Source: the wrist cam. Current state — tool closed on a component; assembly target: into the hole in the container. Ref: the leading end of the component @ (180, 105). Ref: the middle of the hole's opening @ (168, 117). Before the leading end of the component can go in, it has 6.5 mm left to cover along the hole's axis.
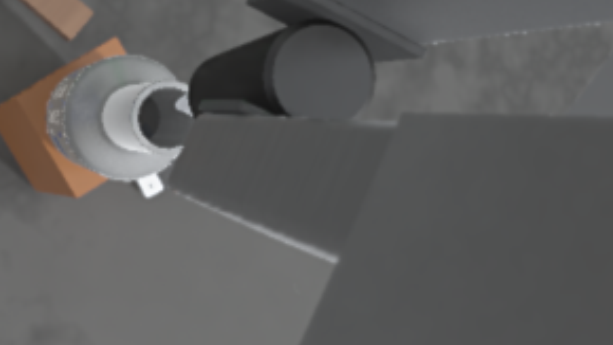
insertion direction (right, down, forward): [-0.15, 0.01, 0.99]
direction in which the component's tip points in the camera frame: [-0.12, 0.03, 0.99]
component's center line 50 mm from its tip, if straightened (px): (234, 102)
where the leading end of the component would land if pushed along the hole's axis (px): (174, 105)
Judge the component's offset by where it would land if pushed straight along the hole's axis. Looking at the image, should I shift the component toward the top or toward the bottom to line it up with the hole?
Shift it toward the bottom of the image.
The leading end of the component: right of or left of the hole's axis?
right
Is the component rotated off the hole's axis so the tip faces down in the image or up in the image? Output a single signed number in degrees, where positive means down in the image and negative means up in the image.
+1
